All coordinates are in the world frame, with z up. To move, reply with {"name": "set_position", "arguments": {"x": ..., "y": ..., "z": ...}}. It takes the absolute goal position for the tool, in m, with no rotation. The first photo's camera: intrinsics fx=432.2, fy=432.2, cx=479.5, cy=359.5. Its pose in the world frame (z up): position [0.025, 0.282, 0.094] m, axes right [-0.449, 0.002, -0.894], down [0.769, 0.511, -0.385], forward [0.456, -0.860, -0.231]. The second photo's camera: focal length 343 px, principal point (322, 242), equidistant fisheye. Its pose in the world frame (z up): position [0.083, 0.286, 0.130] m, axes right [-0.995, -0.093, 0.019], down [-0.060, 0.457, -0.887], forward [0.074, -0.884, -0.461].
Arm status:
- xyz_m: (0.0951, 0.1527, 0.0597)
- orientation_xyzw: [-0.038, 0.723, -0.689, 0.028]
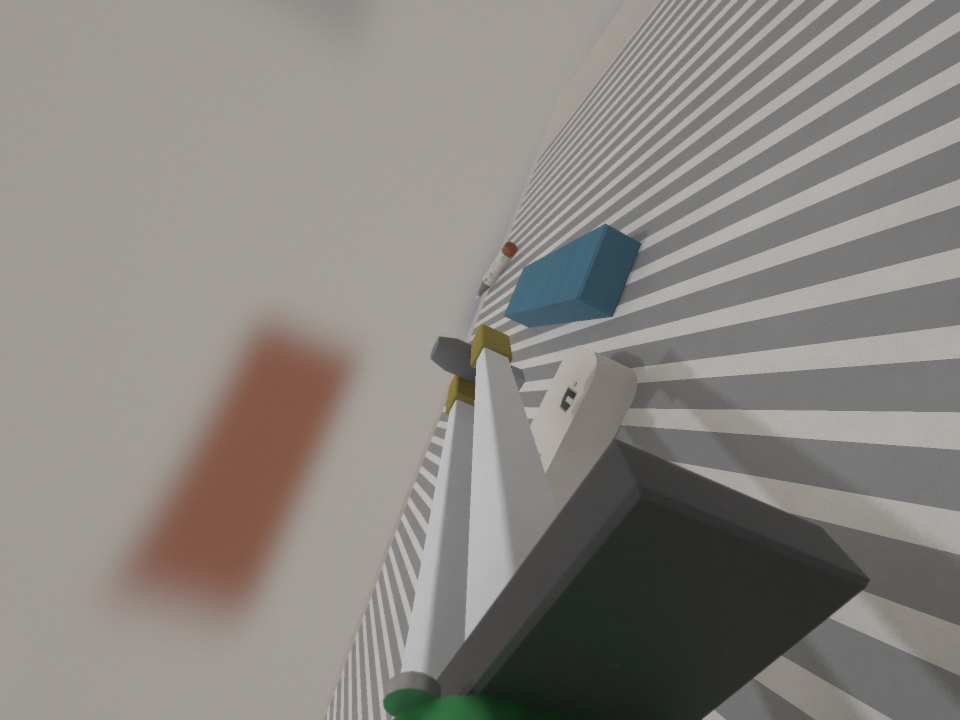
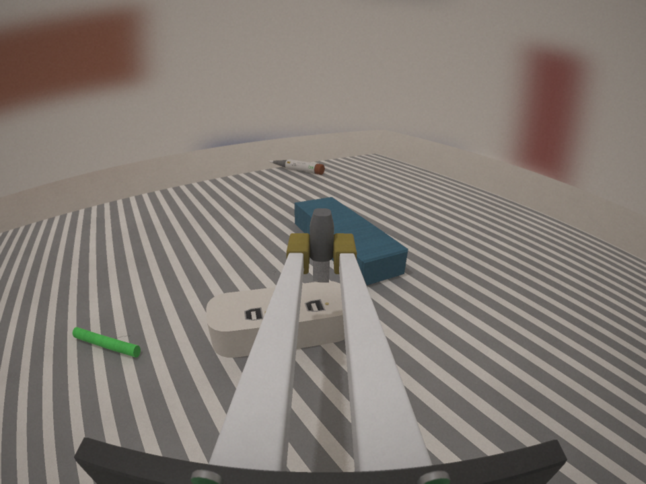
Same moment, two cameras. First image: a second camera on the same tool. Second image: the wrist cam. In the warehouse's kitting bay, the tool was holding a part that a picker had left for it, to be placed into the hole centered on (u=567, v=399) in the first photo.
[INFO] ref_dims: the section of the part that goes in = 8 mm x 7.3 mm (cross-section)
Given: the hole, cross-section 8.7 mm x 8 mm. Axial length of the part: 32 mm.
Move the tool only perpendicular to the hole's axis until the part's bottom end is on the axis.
{"name": "set_position", "arguments": {"x": 0.0991, "y": 0.1422, "z": 0.0597}}

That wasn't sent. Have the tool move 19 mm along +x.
{"name": "set_position", "arguments": {"x": 0.1141, "y": 0.1527, "z": 0.0597}}
